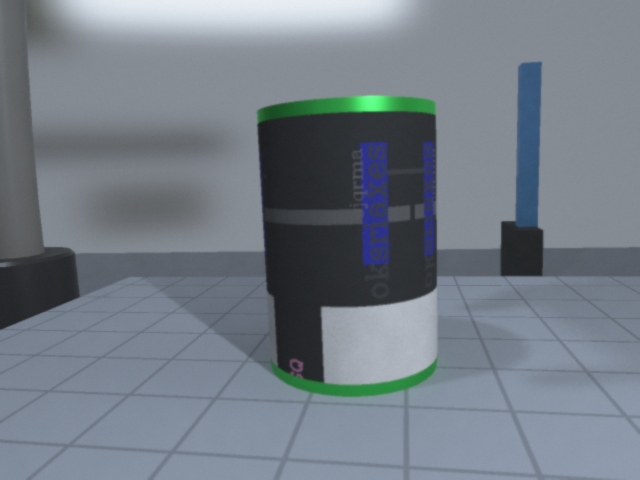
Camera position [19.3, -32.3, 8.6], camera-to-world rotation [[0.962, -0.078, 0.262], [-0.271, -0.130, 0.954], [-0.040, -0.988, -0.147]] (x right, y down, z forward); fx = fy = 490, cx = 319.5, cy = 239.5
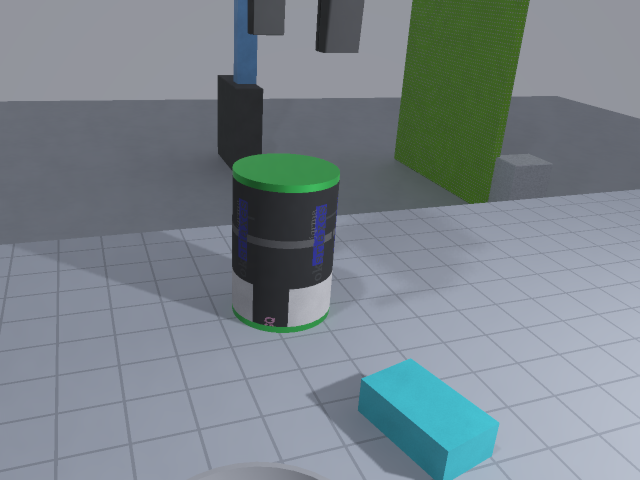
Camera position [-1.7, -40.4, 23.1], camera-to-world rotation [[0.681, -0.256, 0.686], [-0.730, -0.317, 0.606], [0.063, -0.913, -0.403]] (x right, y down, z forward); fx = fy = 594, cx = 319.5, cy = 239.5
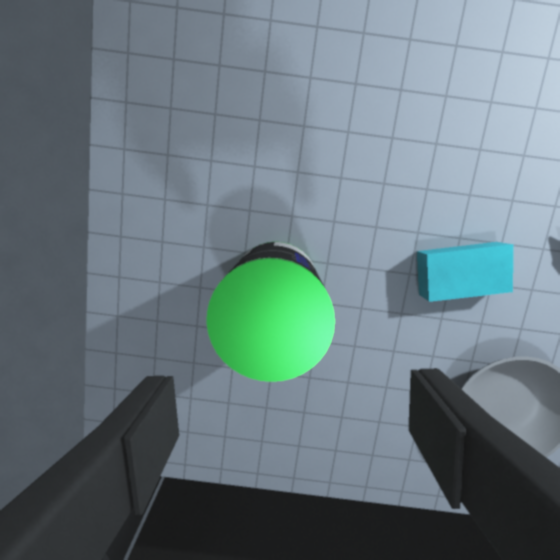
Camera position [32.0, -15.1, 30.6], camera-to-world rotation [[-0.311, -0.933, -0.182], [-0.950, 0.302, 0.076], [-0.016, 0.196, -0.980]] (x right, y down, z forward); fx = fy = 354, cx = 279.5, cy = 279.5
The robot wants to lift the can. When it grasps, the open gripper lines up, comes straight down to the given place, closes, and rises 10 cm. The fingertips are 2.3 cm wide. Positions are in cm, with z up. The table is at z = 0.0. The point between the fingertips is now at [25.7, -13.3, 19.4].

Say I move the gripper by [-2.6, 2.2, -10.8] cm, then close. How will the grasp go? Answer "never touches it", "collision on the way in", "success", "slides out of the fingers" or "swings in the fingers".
slides out of the fingers
